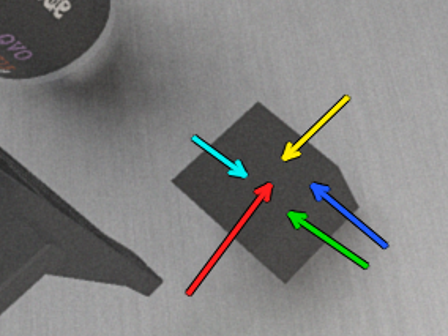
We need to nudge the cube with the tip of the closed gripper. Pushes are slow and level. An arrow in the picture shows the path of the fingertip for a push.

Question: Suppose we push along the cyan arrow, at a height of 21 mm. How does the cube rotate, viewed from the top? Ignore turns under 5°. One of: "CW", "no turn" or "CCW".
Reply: no turn
